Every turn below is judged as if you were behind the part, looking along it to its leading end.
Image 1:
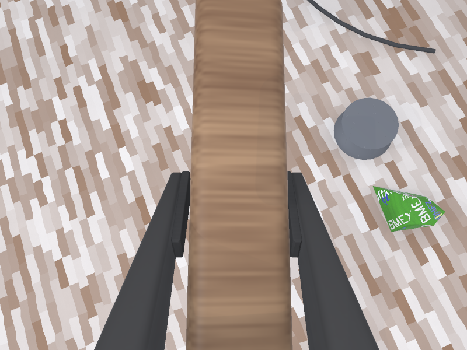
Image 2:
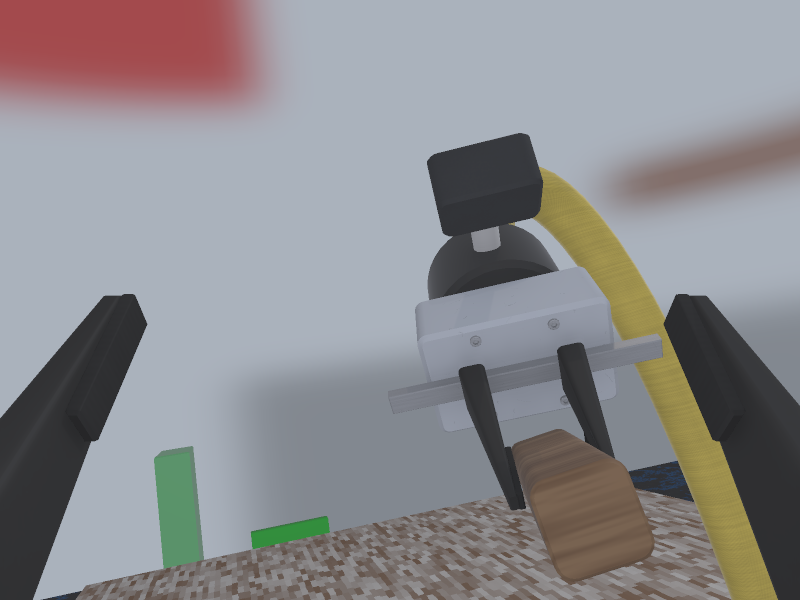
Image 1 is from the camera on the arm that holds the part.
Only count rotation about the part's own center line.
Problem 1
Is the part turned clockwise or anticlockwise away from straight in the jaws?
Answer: clockwise
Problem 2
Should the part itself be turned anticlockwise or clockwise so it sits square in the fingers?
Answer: anticlockwise
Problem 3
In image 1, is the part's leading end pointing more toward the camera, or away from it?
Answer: away
